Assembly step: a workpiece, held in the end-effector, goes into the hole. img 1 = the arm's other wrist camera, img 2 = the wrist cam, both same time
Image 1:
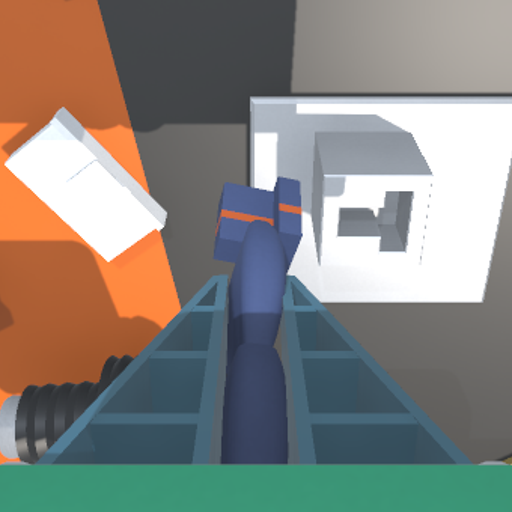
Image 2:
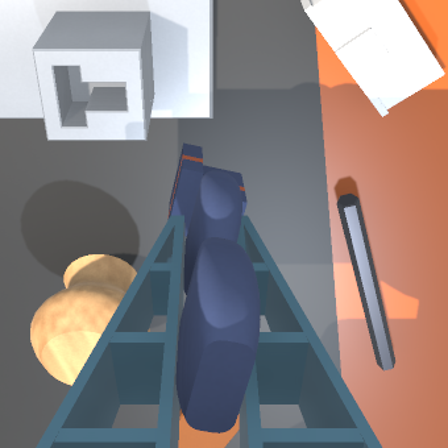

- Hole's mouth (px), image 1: [374, 222]
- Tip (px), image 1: [256, 198]
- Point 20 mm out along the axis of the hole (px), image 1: [390, 275]
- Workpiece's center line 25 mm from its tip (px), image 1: [252, 297]
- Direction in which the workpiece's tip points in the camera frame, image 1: [0.03, -0.67, 0.74]
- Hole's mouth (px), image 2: [91, 97]
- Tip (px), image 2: [207, 177]
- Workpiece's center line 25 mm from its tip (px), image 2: [210, 232]
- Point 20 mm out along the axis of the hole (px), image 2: [74, 145]
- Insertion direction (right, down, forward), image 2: [0.00, -0.52, 0.86]
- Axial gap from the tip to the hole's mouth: 12.7 mm
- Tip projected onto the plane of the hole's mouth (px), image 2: [207, 145]
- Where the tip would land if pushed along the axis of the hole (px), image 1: [256, 170]
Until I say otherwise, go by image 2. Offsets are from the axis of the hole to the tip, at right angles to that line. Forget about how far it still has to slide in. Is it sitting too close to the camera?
No
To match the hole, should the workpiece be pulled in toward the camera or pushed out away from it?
Pulled in
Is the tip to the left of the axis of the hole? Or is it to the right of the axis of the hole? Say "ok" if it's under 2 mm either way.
Right
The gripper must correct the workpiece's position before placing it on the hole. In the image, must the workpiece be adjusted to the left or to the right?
To the left
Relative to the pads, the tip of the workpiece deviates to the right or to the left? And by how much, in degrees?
1° left
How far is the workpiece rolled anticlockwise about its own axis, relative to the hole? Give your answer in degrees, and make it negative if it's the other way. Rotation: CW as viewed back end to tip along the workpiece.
-14
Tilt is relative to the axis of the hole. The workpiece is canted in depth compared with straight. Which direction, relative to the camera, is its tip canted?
Away from the camera
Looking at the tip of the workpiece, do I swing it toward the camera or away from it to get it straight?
Toward
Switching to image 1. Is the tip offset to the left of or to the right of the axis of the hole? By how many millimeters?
23.1 mm left
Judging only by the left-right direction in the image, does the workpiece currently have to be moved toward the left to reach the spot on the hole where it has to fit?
No
